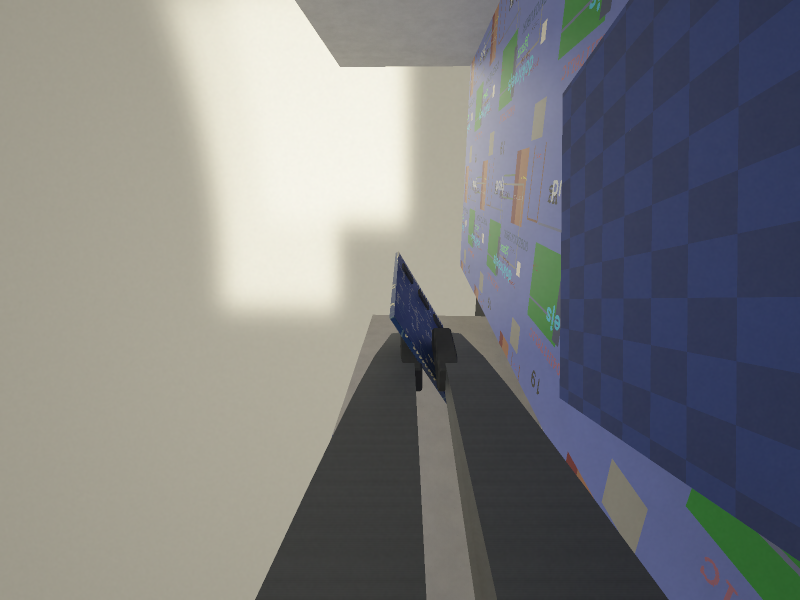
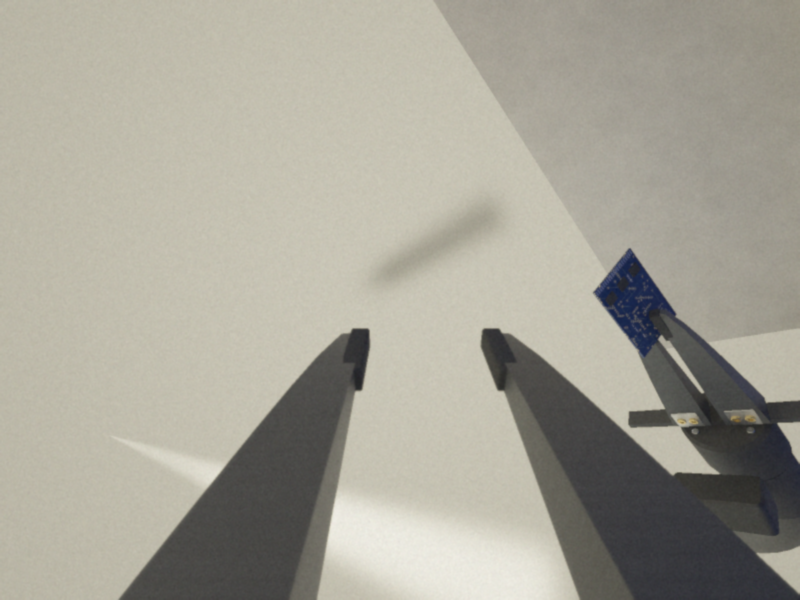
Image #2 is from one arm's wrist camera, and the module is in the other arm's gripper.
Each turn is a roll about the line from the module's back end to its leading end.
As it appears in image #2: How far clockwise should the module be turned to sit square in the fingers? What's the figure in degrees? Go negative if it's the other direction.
-30
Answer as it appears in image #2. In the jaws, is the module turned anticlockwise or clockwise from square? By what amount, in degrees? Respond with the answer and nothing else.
30° clockwise
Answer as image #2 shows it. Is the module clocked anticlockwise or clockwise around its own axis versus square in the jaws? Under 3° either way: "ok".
clockwise
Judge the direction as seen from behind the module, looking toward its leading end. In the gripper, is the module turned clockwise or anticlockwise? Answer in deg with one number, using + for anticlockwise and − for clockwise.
30
